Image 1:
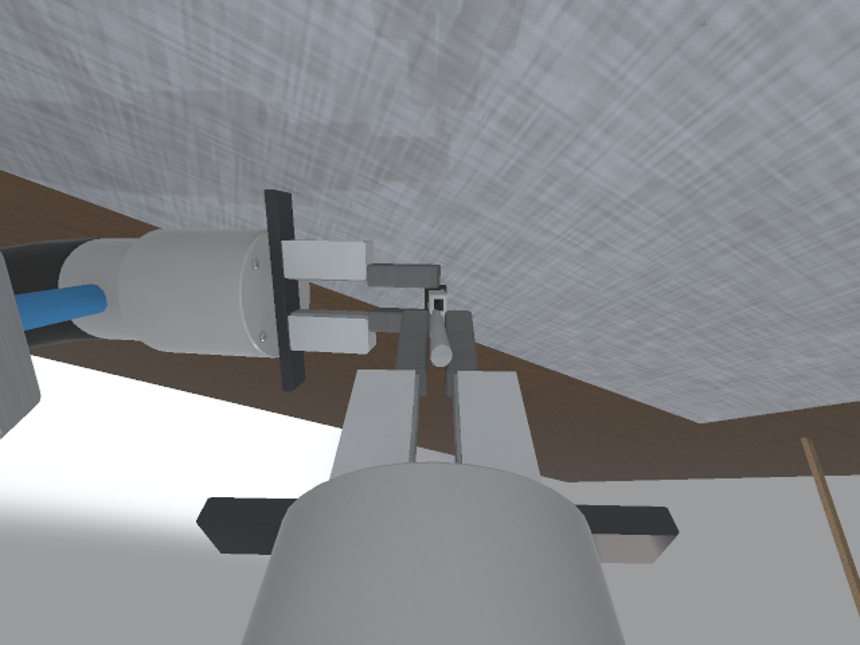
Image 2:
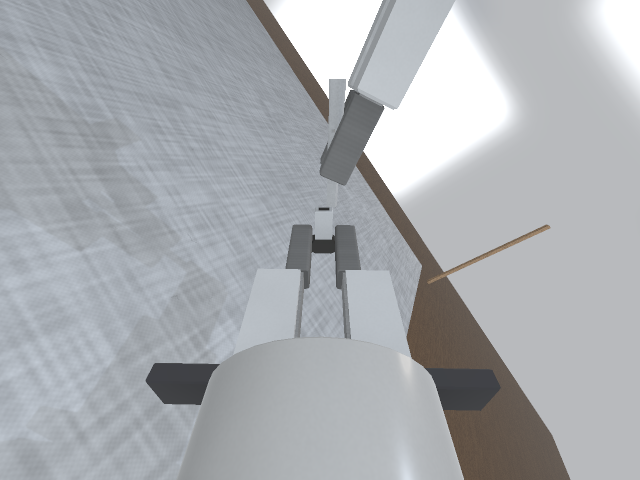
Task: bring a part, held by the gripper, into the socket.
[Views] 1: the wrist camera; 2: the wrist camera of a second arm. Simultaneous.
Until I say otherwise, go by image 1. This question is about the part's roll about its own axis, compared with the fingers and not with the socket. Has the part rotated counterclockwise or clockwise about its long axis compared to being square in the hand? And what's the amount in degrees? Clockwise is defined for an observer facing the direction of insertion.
Unclear from this view: probably between 29 degrees clockwise and 3 degrees counterclockwise. A closer look or another angle would help.

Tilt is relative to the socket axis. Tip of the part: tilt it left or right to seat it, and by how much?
Left by 2°

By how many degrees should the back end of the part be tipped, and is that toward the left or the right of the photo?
2°, toward the right.

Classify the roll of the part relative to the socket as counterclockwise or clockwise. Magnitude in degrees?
Unclear from this view: probably between 43 degrees clockwise and 11 degrees clockwise. I'd look again from closer, or from another side.

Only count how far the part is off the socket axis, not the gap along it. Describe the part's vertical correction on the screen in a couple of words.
Move it up

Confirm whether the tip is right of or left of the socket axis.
left

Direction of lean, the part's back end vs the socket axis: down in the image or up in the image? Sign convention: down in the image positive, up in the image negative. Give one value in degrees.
1

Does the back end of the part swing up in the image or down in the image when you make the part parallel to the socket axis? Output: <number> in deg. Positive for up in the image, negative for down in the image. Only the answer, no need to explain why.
1

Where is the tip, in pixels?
(435, 314)

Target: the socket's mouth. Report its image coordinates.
(438, 304)

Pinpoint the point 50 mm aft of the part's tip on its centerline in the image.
(440, 351)

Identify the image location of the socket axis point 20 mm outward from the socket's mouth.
(442, 314)

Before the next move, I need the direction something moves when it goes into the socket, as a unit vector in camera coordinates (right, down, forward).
[-0.06, -0.23, 0.97]

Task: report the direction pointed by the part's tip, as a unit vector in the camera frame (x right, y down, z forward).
[-0.02, -0.25, 0.97]

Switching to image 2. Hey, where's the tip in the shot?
(331, 205)

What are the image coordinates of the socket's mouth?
(323, 209)

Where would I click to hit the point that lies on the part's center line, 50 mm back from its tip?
(337, 91)

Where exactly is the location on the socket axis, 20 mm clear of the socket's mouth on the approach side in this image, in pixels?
(324, 169)

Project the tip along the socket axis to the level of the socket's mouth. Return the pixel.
(331, 210)

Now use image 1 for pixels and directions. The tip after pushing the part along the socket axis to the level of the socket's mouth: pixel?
(434, 313)

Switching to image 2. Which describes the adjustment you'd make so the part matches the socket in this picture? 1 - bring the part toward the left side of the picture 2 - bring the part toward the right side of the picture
1

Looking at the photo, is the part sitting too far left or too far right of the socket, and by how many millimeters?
Too far right, 3.9 mm
